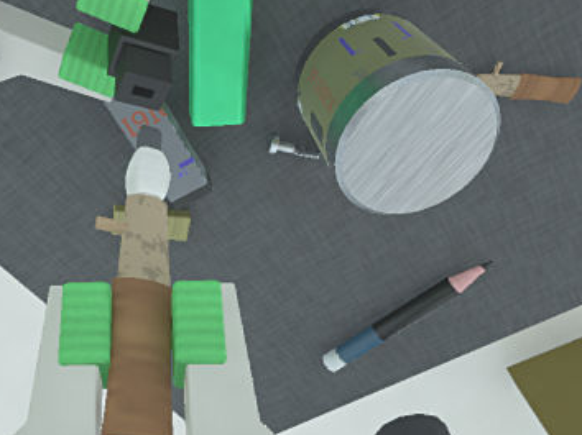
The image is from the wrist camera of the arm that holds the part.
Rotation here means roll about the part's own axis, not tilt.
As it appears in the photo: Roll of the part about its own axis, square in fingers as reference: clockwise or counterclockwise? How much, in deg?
Clockwise, 20 deg
